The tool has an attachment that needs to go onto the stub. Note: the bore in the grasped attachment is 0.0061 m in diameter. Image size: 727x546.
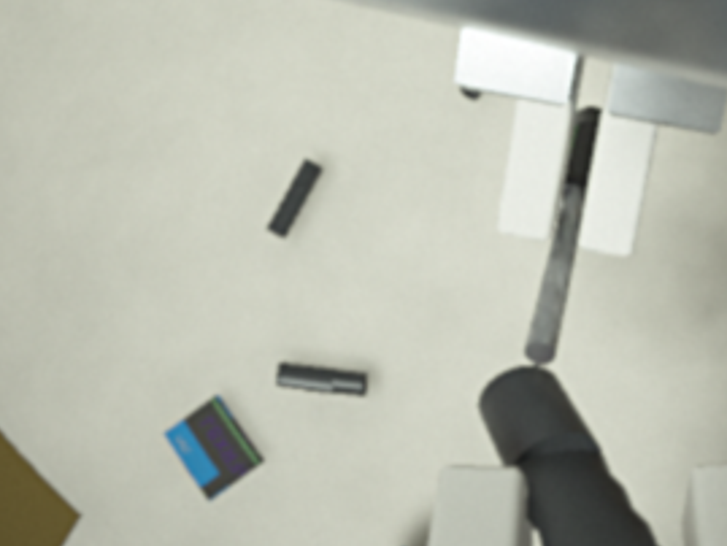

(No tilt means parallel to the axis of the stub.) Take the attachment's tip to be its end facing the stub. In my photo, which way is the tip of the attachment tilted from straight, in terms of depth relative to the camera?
Away from the camera
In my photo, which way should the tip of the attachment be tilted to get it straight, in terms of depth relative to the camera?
Toward the camera
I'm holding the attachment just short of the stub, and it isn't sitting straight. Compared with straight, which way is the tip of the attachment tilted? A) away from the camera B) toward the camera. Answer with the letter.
A
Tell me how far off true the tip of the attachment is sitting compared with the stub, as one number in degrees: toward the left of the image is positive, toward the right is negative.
26°
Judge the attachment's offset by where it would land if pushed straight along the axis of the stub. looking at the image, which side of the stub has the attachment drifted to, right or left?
left
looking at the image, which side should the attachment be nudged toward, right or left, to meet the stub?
right
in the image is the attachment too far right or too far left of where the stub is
too far left
